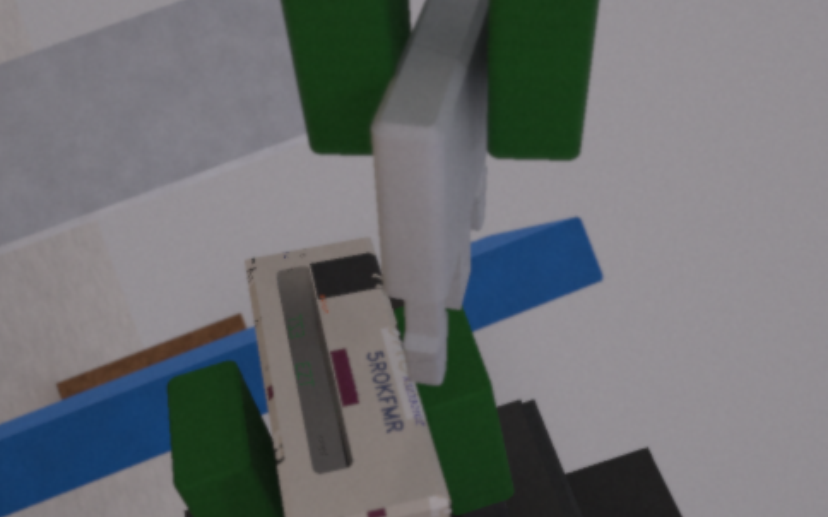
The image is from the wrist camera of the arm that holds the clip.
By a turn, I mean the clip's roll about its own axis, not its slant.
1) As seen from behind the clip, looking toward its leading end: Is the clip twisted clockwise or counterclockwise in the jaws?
clockwise
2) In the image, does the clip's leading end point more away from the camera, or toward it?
away
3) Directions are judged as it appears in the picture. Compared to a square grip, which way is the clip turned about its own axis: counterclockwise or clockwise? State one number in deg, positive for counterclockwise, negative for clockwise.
-8
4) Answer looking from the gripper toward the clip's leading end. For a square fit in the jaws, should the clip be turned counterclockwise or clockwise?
counterclockwise
